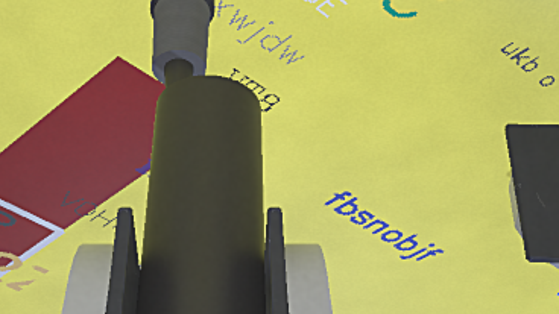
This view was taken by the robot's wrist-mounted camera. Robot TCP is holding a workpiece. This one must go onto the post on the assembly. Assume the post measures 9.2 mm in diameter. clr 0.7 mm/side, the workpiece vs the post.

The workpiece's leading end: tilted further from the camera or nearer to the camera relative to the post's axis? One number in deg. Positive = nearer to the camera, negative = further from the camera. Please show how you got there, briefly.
Leading end at (208, 108)
20 mm back along its center line: (203, 246)
If it were straight, that would be at (206, 243)
The difference has a component of 2.8 px further from the camera
At about 4.94 px/mm, that's 2.8 / 4.94 = 0.6 mm
Its tail end leans asin(0.6 / 20) = 2° that way, so its leading end points nearer to the camera
=> 2
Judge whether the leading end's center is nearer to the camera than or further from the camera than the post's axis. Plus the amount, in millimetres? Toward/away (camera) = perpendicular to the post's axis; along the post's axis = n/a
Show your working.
Leading end at (208, 108), post at (176, 111)
Gap along the axis ≈ 6.6 mm
Pushed straight on, it lands at (209, 71)
Its miss has a component of 40.7 px nearer to the camera
Scale that way ≈ 4.81 px/mm
Offset = 40.7 / 4.81 = 8.5 mm
=> 8.5 mm nearer
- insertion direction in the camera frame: [0.00, -0.64, 0.77]
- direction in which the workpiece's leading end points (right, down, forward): [0.01, -0.66, 0.75]
